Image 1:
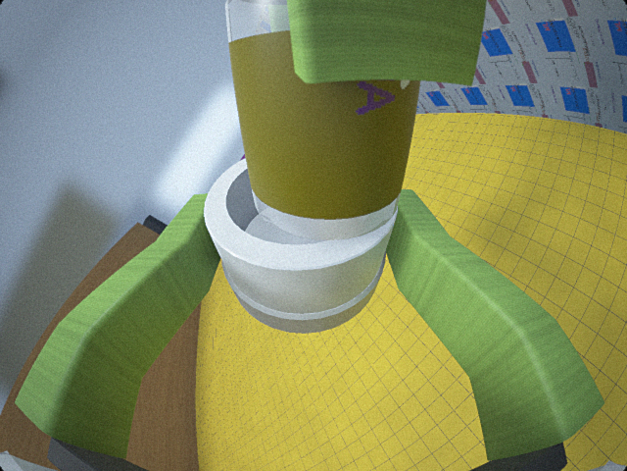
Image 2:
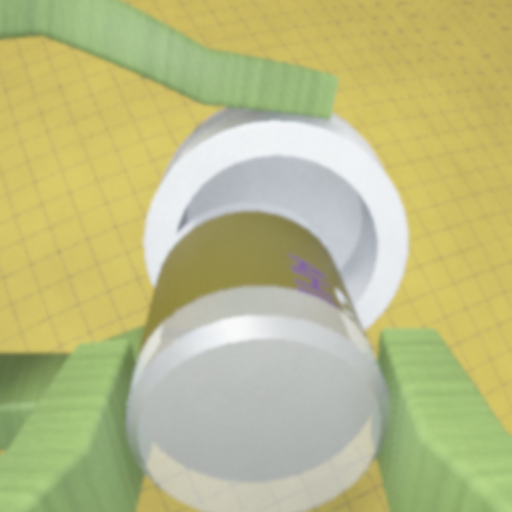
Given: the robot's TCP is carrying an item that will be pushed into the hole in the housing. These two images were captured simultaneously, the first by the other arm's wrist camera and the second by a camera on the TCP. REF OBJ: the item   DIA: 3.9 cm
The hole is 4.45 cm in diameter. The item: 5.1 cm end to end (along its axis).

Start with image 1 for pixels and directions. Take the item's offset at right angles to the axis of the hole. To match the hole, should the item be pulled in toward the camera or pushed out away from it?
Pushed out

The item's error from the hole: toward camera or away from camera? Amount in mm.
Toward camera, 5.5 mm.

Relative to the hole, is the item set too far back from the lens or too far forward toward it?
Too far forward toward the lens, 5.5 mm.

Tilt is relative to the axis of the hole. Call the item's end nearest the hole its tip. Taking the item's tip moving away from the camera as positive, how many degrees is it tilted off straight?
-3°

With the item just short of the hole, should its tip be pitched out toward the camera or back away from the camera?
Back away from the camera

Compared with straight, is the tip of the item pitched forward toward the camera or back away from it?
The tip is pitched forward toward the camera.

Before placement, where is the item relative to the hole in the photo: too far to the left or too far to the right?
It's too far to the right.

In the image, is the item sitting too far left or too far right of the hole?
Right
